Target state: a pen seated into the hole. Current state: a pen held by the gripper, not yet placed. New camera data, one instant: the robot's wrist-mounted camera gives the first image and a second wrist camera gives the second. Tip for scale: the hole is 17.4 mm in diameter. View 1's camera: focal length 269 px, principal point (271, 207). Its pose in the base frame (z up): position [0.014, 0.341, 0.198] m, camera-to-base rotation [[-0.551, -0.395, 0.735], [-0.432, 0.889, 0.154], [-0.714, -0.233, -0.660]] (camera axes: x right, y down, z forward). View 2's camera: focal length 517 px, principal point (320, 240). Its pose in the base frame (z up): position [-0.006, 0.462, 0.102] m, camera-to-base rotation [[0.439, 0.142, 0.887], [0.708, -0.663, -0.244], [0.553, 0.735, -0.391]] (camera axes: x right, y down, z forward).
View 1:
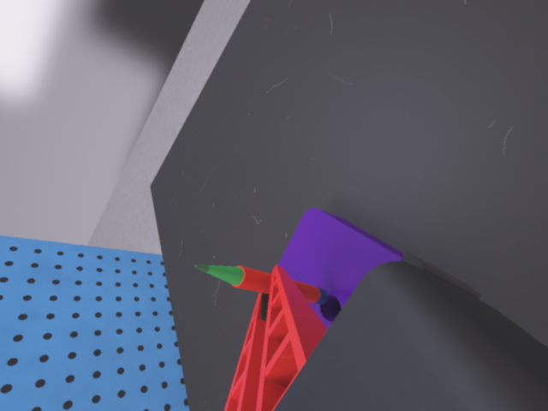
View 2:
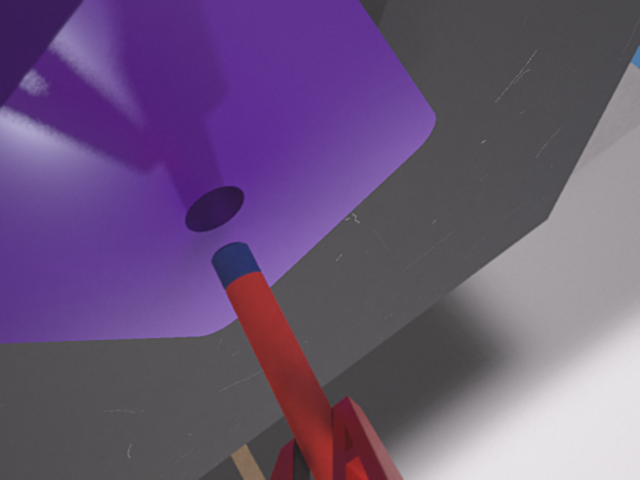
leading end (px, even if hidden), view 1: (321, 296)
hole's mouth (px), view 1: (330, 307)
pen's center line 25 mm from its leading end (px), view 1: (300, 291)
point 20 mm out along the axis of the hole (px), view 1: (312, 308)
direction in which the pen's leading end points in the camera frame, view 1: [0.66, 0.35, 0.66]
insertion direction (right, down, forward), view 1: [0.71, 0.23, 0.66]
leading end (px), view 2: (228, 251)
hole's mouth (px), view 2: (215, 209)
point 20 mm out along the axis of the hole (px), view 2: (253, 267)
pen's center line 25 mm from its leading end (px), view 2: (268, 332)
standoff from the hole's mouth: 9 mm
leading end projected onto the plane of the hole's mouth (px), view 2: (213, 227)
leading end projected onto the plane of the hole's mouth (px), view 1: (328, 296)

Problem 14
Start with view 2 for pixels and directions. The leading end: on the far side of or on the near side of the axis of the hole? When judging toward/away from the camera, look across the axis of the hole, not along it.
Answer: far side

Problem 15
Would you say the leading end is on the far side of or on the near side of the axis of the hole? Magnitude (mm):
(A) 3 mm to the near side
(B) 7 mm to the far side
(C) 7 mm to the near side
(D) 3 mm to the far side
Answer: B

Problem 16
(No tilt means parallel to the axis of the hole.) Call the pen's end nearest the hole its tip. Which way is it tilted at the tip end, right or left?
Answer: right

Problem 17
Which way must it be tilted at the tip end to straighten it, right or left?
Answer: left

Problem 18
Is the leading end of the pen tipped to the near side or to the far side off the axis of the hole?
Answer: near side

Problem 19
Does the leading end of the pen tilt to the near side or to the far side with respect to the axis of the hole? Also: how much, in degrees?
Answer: near side, 4 degrees

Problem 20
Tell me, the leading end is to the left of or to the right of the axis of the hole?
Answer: left

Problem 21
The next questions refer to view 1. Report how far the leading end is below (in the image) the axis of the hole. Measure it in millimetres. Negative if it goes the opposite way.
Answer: -8

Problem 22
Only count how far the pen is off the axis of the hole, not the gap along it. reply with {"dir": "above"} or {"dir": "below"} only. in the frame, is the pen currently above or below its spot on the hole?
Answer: {"dir": "above"}

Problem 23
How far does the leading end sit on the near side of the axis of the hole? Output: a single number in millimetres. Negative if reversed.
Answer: 0
